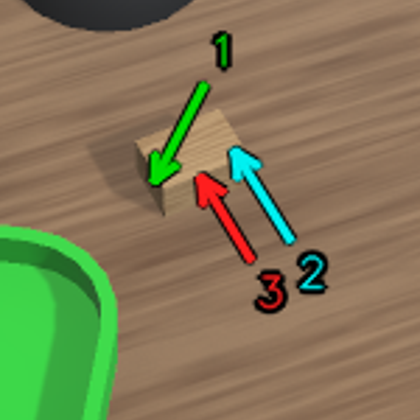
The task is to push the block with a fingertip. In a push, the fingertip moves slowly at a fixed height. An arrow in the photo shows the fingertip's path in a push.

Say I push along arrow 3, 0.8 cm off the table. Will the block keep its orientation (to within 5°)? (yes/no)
yes
